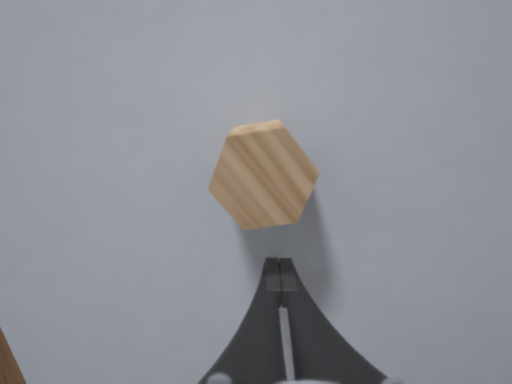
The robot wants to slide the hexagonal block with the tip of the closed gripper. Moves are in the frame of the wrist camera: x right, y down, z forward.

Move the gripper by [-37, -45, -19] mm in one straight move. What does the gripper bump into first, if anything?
The hexagonal block

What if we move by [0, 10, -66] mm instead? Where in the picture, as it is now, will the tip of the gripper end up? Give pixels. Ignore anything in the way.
[295, 358]
